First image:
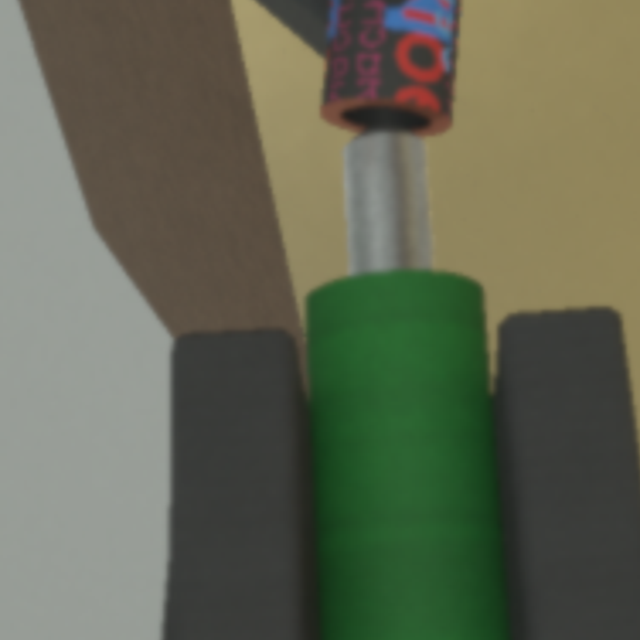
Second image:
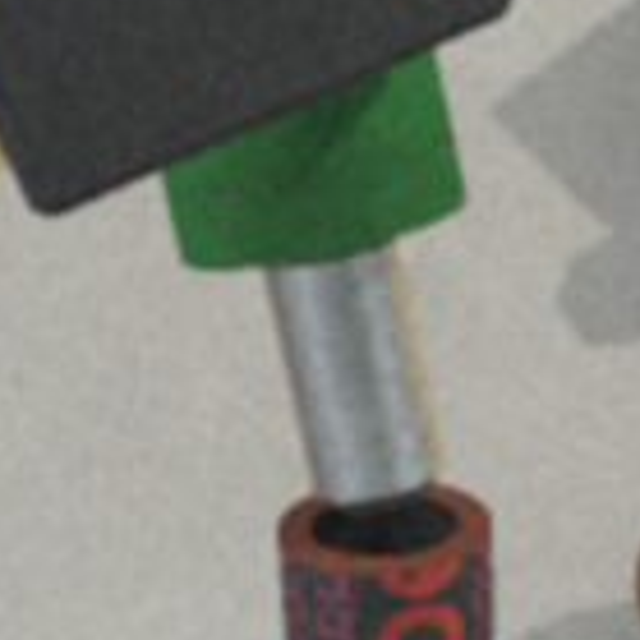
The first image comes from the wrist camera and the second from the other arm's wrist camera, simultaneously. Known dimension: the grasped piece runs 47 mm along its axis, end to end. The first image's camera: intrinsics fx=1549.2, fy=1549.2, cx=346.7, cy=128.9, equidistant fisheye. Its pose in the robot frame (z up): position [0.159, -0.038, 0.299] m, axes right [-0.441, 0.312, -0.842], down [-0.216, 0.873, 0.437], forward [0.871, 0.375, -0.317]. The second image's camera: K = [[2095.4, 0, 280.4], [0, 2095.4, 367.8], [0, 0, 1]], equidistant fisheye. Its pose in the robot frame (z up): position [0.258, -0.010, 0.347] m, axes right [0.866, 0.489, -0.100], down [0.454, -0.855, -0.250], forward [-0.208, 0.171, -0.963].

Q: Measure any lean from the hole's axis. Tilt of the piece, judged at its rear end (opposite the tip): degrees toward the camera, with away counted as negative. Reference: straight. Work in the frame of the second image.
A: -7°
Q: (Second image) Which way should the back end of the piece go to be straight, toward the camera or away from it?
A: Toward the camera, by 7°.
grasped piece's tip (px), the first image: [383, 138]
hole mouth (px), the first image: [385, 118]
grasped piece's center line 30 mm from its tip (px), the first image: [413, 598]
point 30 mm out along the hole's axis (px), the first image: [341, 579]
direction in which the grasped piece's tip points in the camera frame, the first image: [-0.05, -0.91, 0.40]
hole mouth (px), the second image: [384, 525]
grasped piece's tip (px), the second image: [383, 494]
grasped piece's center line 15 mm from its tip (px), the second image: [301, 128]
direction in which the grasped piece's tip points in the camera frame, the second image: [0.22, 0.95, 0.23]
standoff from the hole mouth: 1.3 mm
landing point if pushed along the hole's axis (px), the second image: [384, 525]
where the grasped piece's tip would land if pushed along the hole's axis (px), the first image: [385, 118]
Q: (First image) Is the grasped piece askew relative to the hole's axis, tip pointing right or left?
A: left
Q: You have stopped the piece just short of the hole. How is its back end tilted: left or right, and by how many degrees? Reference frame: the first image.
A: Right, 8°
